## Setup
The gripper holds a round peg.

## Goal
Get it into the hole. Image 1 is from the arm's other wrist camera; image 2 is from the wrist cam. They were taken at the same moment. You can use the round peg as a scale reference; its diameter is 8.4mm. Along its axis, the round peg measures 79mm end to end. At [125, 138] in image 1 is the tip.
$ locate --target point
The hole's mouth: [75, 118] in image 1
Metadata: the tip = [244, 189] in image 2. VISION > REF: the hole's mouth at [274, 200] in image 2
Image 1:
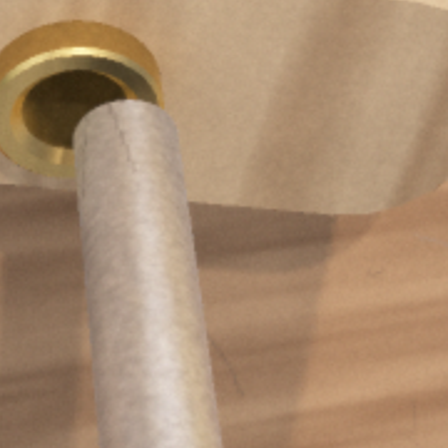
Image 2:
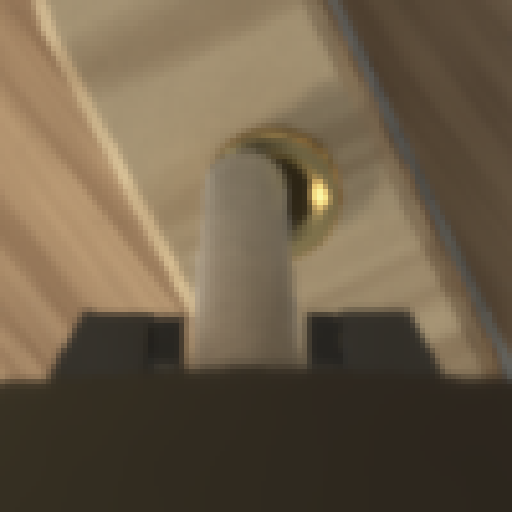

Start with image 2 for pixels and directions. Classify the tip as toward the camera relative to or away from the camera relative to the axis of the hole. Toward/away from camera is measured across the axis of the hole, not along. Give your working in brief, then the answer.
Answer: Image 2: tip at [244, 189], hole at [274, 200]
Image 1: tip at [125, 138], hole at [75, 118]
Let g be the gap along the axis, d the offset away from image 2's camera, and s the offset to the right in image 2
s ≈ -3.0 mm
In image 2 it looks -1.3 mm out along the axis: 0.3 g + 0.95 d + 0.03 s = -1.3
In image 1 it looks 2.0 mm out along the axis: 0.68 g - 0.45 d + 0.57 s = 2.0
Solving: g = 3.8 mm, d = -2.5 mm
Answer: toward
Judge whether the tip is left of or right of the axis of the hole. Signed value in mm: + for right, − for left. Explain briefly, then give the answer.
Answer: Tip at [244, 189], hole at [274, 200]
Gap along the axis ≈ 3.8 mm
Pushed straight in, it lands at [244, 179]
Its miss has a component of 28.9 px left
Scale that way ≈ 9.49 px/mm
Offset = 28.9 / 9.49 = 3.0 mm
Answer: -3.0
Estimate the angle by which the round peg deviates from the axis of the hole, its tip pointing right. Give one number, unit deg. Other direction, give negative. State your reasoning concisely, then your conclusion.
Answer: Tip at [244, 189]
30 mm back along its center line: [245, 291]
If it were straight, that would be at [245, 291]
The difference has a component of 0.0 px right
At about 11.88 px/mm, that's 0.0 / 11.88 = 0.0 mm
Its back end leans asin(0.0 / 30) = 0° that way
Answer: 0
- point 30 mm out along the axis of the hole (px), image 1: [101, 409]
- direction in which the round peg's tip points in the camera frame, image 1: [-0.10, -0.67, 0.74]
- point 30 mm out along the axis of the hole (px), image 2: [281, 300]
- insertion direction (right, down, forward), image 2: [-0.01, -0.14, 0.99]
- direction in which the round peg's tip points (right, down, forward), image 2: [-0.01, -0.14, 0.99]
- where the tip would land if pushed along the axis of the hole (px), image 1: [121, 106]
